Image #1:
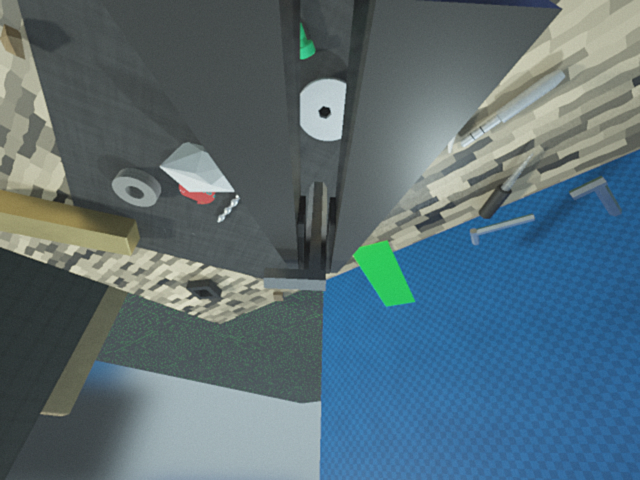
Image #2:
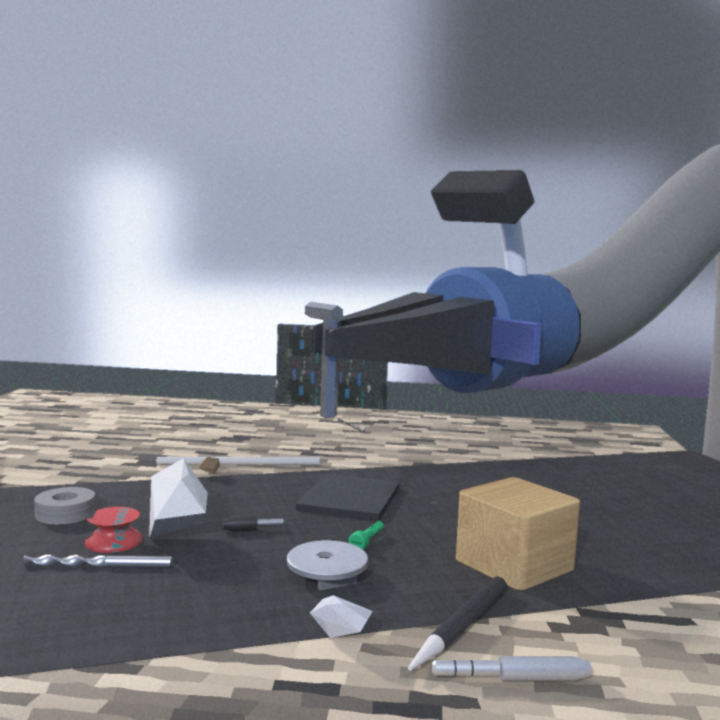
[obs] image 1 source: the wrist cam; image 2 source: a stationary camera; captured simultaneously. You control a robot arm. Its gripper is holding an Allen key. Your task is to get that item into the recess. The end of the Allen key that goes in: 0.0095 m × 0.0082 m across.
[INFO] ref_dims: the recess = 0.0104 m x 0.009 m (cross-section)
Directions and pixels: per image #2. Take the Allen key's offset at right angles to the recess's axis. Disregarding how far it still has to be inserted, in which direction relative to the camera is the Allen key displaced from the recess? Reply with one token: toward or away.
away
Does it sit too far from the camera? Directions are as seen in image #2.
Yes.
